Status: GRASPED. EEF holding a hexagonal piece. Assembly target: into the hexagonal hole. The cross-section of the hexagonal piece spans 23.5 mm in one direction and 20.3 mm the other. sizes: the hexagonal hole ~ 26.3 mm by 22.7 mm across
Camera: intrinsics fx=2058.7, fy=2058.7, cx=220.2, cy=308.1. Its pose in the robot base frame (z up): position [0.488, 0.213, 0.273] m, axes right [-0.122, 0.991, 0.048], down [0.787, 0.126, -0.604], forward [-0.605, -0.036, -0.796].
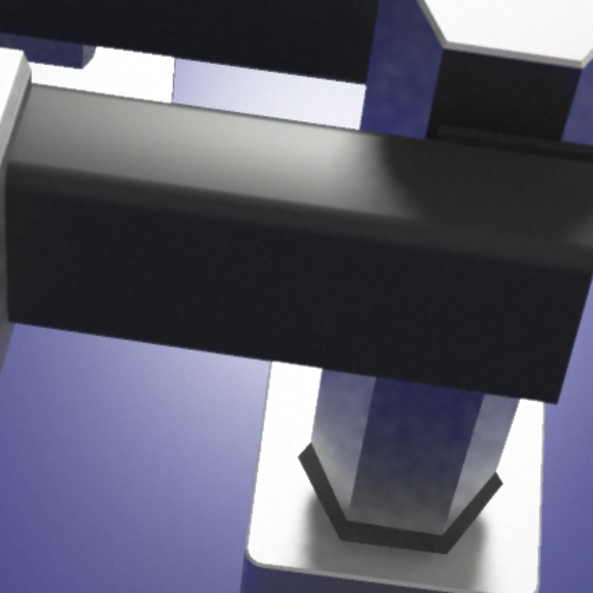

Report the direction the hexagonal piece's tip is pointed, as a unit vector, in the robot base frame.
[-0.10, 0.00, -0.99]
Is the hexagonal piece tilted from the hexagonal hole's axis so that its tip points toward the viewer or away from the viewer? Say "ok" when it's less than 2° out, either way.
Away
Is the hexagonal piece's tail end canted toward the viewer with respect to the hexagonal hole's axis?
Yes
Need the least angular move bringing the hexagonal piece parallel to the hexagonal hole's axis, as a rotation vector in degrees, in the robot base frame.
[0, -6, 0]
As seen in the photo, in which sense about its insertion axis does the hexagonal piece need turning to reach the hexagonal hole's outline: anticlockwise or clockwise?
anticlockwise
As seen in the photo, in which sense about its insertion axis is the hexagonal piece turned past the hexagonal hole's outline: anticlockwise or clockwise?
clockwise
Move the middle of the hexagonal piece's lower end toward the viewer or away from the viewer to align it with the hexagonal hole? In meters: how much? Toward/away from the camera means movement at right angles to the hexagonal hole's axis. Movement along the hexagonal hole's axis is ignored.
Away, 0.0004 m
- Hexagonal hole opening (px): (400, 470)
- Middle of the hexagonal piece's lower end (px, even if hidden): (403, 456)
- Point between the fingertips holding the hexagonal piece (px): (583, 137)
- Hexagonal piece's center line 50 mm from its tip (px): (457, 235)
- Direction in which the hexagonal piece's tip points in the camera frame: [-0.04, 0.52, 0.85]
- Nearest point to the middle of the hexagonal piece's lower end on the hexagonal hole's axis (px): (403, 453)
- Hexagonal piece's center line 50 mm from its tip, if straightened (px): (459, 196)
